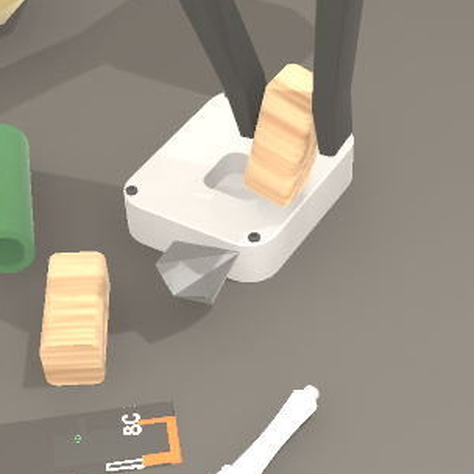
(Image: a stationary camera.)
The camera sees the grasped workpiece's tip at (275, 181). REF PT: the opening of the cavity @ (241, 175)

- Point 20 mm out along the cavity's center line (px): (239, 129)
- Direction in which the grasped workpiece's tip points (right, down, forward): [-0.21, 0.52, 0.83]
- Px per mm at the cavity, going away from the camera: 1.8
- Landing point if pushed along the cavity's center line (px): (276, 190)
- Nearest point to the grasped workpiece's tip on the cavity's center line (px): (240, 166)

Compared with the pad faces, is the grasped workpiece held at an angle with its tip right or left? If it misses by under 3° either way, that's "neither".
Left

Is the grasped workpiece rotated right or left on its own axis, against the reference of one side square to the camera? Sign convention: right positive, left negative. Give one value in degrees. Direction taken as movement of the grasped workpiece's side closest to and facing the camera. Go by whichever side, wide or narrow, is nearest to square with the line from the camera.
-19.3

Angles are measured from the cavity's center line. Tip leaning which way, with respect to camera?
Away from the camera.

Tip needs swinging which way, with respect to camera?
Toward the camera.

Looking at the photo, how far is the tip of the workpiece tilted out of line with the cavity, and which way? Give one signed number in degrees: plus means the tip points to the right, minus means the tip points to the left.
-11.6°

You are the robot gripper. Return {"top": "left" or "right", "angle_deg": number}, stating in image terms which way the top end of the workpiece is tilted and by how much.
{"top": "right", "angle_deg": 11.6}

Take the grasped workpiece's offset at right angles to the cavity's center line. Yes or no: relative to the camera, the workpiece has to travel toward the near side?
No

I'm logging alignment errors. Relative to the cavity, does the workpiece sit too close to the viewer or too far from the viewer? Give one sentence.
It sits too close to the viewer.

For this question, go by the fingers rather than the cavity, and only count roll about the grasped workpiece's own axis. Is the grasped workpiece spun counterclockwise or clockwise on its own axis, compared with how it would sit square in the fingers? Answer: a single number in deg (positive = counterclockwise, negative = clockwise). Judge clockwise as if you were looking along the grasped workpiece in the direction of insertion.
-0.2
